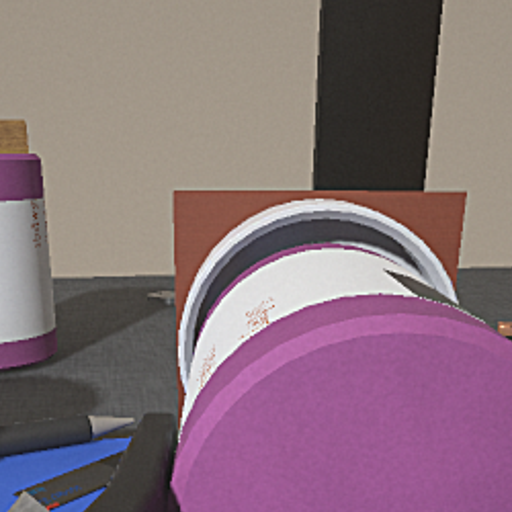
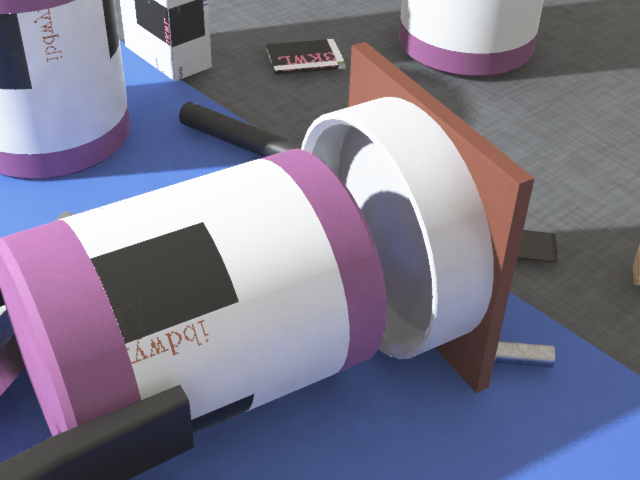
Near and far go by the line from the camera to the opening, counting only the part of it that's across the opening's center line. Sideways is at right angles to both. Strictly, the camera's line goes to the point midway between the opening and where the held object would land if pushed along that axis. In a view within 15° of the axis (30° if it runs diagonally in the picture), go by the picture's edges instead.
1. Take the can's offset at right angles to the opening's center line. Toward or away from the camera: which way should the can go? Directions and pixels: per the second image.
Toward the camera
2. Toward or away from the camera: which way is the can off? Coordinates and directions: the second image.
Away from the camera
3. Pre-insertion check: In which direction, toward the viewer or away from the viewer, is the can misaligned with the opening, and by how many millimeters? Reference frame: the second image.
Away from the viewer, 2.6 mm
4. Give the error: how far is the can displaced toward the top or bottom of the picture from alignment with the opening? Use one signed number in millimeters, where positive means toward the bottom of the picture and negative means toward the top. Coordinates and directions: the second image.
+1.2 mm
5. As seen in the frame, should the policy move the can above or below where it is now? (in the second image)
Above
